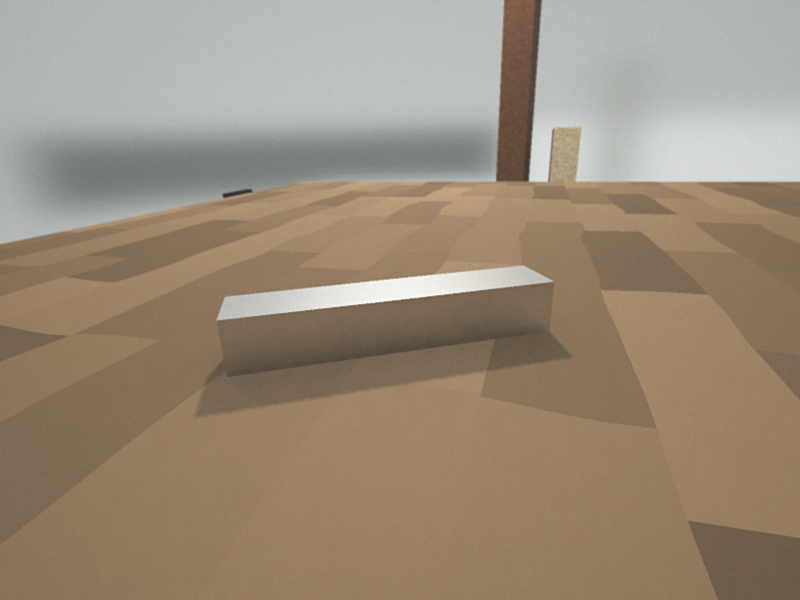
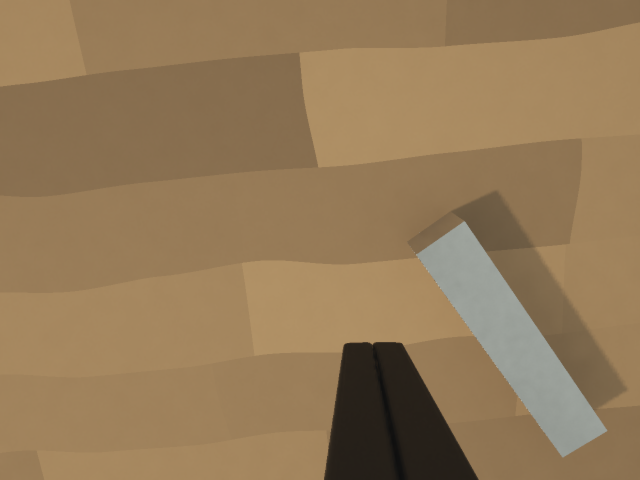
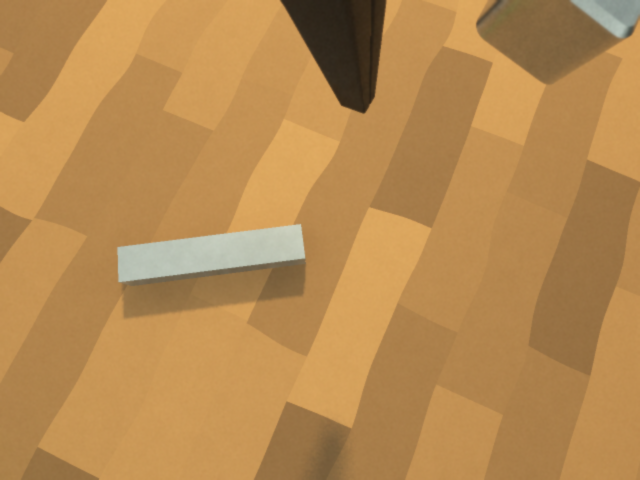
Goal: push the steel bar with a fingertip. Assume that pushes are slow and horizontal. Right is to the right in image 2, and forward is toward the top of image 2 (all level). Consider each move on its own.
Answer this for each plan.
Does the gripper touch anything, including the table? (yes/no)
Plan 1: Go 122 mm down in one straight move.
no
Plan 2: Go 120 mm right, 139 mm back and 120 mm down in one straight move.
no
